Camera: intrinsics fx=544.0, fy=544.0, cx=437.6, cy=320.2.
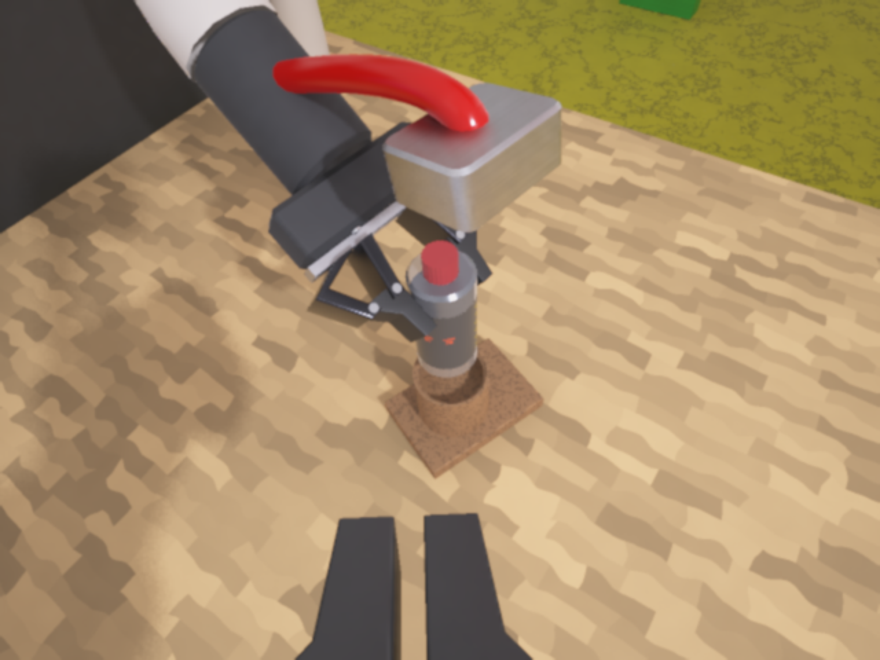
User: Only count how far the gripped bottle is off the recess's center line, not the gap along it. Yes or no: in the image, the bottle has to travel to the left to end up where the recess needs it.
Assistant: No

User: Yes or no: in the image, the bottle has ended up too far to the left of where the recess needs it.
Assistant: Yes

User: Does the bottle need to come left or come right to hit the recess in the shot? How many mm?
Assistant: Right, 1.4 mm
